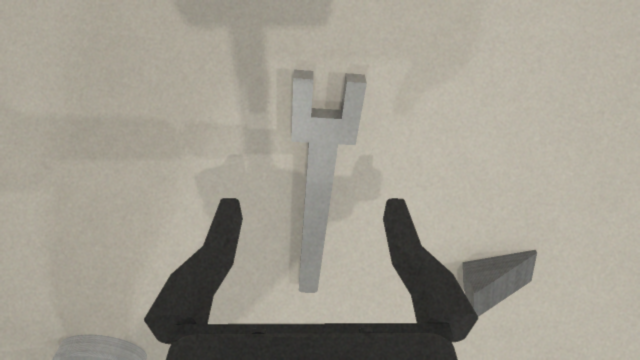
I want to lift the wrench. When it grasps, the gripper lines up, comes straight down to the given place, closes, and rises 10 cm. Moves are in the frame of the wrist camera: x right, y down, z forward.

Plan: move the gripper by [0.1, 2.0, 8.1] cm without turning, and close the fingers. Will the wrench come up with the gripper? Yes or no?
Yes

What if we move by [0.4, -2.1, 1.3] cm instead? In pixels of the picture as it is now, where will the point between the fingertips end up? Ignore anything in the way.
[320, 167]

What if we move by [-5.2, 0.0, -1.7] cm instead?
[187, 213]

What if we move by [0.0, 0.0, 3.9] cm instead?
[314, 204]

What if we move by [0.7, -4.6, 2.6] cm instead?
[326, 121]
